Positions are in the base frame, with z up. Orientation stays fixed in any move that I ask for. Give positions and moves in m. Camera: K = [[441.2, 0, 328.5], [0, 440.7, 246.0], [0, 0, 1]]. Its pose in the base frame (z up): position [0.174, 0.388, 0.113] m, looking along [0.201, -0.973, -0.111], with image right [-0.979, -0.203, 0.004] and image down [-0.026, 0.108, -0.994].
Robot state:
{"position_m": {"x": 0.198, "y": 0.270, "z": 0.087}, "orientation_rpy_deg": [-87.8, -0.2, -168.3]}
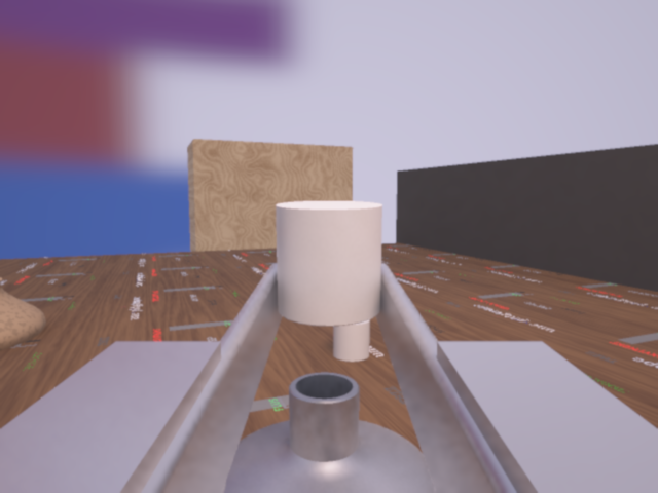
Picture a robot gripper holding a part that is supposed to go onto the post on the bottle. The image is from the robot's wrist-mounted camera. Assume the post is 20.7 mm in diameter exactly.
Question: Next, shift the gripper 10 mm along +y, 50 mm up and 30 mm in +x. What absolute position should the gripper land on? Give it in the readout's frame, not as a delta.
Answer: {"x": 0.228, "y": 0.280, "z": 0.137}
